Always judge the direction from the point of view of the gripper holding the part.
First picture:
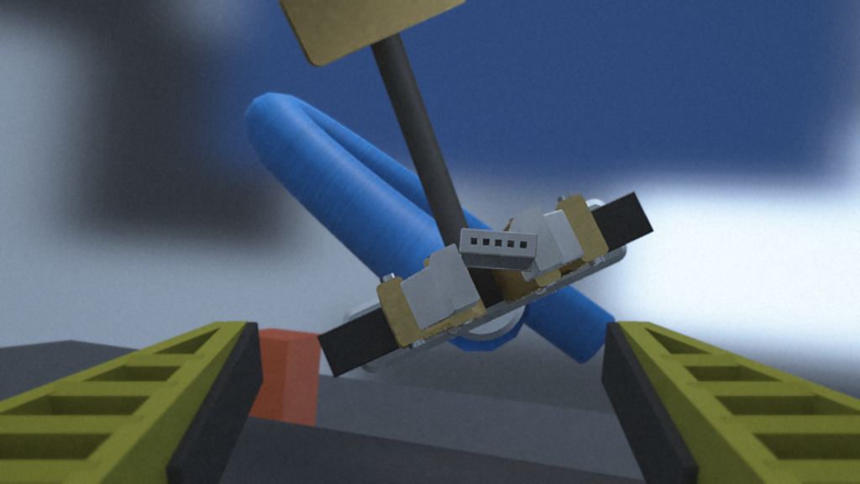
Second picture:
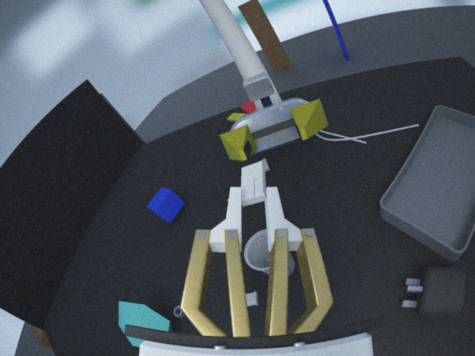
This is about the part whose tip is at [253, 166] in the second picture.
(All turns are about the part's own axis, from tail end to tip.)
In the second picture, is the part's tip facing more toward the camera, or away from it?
Away

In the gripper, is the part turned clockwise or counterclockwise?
Counterclockwise
